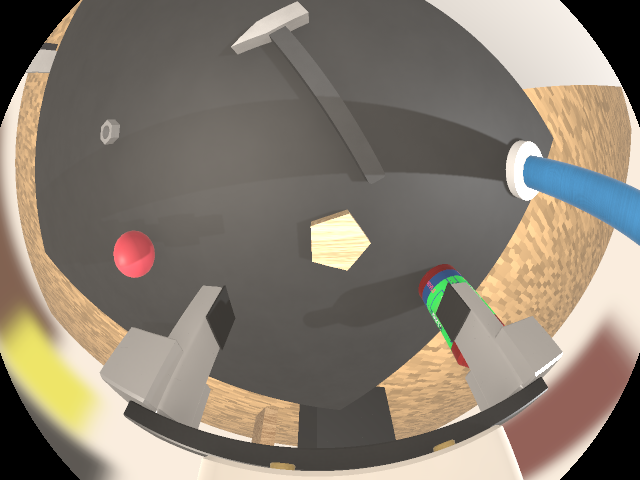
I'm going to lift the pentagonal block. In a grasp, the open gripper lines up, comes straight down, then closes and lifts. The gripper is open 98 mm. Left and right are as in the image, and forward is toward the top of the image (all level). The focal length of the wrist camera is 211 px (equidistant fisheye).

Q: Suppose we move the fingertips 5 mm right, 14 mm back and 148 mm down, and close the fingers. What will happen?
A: It's held firmly, and lifts cleanly.

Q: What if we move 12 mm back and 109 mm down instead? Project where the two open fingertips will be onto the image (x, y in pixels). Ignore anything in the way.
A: [275, 233] and [381, 234]

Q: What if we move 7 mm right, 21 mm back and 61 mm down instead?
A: [273, 270] and [404, 269]
